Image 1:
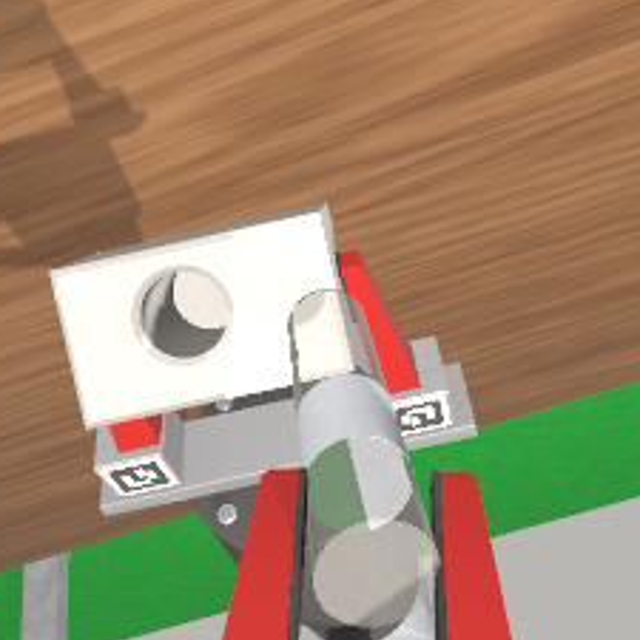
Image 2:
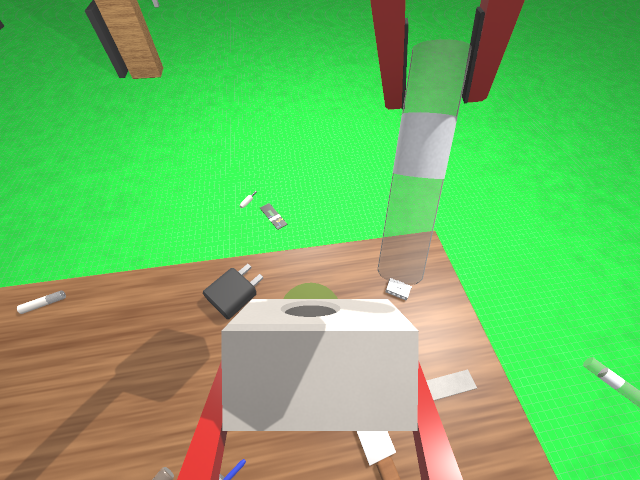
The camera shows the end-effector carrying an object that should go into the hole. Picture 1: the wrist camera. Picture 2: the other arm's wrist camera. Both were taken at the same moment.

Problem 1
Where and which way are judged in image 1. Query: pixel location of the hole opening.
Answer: [182, 316]
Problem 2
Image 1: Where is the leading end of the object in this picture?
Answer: [326, 322]
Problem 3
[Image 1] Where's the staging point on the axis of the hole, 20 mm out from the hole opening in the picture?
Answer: [154, 340]
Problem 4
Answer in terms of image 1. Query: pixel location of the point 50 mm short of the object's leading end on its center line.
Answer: [364, 511]
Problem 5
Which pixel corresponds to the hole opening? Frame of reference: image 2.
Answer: [310, 307]
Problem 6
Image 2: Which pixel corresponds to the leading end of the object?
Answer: [399, 275]
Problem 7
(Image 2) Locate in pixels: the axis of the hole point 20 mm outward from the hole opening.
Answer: [310, 245]
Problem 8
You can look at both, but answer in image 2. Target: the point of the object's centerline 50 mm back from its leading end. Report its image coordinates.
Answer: [432, 95]
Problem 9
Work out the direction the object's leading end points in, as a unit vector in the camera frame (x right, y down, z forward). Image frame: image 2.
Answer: [-0.09, 0.95, 0.31]
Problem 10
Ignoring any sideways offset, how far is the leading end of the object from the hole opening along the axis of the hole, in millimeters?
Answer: 11 mm
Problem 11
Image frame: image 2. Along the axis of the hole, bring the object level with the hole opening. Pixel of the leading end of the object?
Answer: [398, 312]
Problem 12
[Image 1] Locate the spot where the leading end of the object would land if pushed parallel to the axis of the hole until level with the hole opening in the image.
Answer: [329, 310]
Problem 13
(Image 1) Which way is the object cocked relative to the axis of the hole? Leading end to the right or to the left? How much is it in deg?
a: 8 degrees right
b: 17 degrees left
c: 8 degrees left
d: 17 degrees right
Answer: c
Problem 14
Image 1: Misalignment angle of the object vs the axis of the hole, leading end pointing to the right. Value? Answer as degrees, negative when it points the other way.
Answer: -8
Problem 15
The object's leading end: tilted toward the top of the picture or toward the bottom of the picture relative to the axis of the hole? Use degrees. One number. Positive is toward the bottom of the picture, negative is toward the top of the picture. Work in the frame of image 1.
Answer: -14
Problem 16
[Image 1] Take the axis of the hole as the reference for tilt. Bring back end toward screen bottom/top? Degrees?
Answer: Toward screen top, 14°
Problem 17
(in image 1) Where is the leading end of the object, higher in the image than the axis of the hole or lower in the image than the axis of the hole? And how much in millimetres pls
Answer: Higher, 1 mm
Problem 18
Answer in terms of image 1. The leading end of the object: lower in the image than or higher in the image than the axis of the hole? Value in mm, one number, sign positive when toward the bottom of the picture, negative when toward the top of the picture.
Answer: -1
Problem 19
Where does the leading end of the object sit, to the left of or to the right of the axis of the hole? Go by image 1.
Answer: Right
